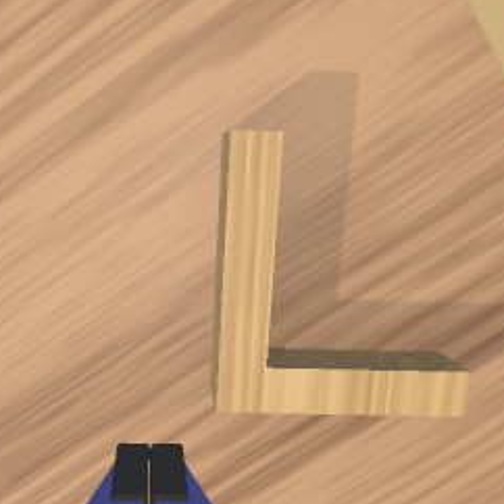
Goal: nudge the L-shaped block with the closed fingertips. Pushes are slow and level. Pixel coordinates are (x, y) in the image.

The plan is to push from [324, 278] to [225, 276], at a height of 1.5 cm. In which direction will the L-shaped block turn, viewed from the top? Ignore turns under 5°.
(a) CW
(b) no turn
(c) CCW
c
